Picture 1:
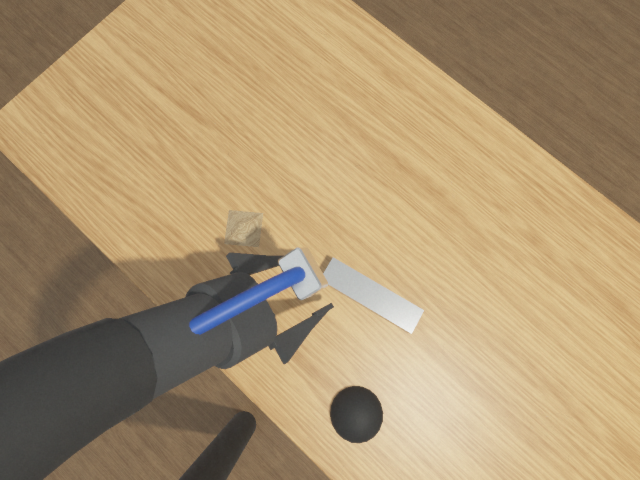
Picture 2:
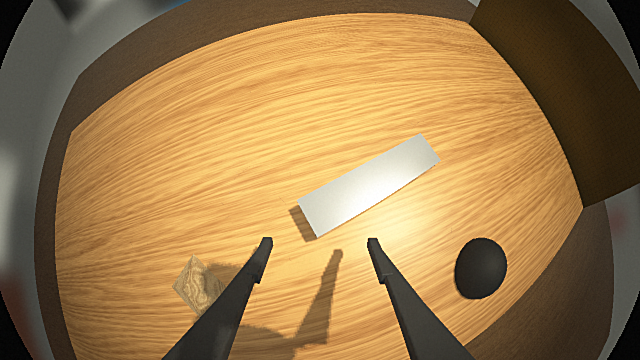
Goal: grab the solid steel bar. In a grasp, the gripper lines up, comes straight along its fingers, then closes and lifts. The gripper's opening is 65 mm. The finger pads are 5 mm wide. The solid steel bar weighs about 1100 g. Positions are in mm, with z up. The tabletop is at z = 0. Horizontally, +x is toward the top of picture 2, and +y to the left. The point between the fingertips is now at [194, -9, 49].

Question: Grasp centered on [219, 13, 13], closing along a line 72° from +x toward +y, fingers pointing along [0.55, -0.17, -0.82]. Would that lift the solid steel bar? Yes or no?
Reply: No
